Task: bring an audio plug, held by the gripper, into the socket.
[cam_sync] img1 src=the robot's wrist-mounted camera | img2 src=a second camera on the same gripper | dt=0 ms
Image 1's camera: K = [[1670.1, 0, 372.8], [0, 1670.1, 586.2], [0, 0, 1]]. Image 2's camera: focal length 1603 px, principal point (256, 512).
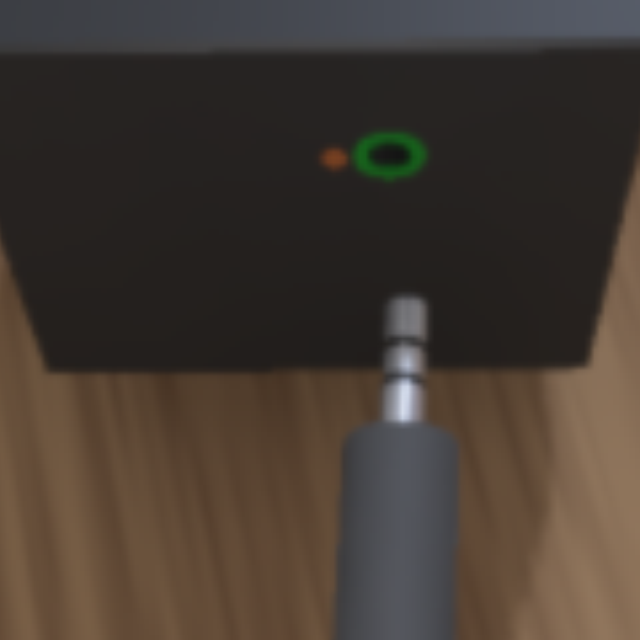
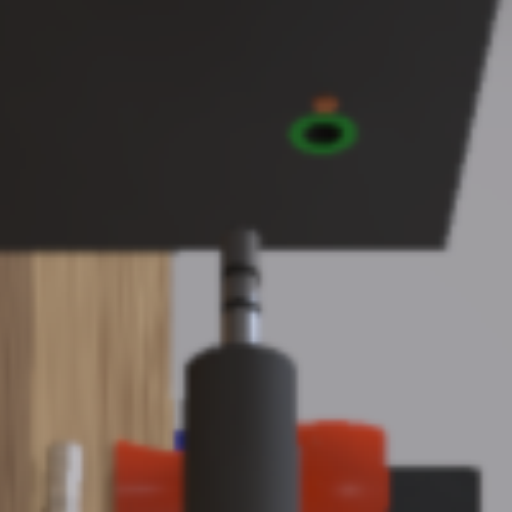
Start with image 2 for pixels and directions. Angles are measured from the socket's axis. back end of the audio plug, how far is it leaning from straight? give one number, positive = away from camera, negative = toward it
-3°
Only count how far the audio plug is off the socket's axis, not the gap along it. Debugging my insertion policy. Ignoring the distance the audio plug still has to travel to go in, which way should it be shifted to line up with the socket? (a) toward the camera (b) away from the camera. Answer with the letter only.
a
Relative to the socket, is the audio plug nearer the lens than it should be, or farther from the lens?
Farther
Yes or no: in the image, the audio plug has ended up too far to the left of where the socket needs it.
Yes
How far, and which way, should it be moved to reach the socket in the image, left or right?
8 mm right
